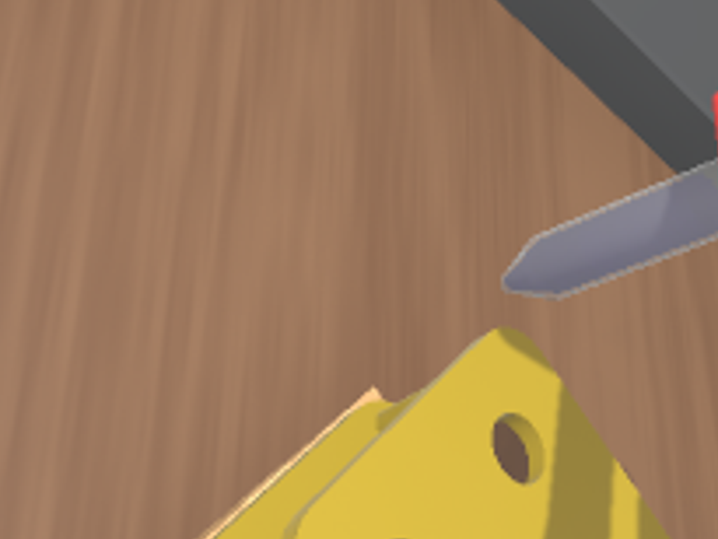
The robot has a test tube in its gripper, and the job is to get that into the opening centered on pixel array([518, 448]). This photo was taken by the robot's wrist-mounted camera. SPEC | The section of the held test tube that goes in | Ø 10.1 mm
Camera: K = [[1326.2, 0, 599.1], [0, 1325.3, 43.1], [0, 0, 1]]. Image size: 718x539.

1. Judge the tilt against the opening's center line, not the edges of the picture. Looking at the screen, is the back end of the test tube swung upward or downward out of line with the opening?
downward
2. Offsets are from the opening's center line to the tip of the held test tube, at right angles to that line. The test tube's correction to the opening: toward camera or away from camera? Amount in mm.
Toward camera, 7.0 mm.
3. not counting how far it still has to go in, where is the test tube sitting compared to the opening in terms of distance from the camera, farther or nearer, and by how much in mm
farther, 7.0 mm
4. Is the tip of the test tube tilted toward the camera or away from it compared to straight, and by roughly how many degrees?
Away from the camera, 3°
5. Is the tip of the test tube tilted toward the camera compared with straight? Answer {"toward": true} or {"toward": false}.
{"toward": false}
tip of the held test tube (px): (505, 284)
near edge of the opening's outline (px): (497, 461)
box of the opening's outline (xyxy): [491, 412, 545, 484]
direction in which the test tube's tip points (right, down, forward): [-0.74, 0.38, 0.55]
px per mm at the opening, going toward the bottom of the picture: 6.9
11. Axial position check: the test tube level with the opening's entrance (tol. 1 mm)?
no
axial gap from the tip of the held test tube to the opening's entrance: 6.5 mm
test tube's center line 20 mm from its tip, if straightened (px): (598, 229)
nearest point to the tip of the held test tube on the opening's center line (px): (549, 432)
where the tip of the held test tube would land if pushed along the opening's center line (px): (477, 301)
